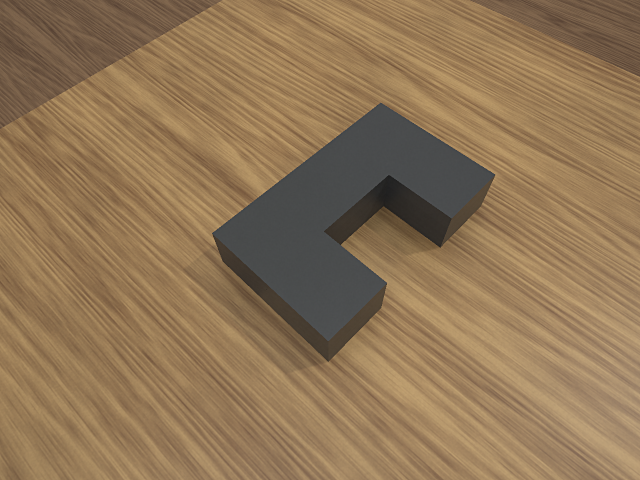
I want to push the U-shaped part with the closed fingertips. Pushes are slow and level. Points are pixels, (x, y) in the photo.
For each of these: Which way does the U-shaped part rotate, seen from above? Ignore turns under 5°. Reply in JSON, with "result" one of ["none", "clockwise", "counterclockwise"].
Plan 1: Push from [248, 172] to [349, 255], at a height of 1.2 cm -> {"result": "counterclockwise"}
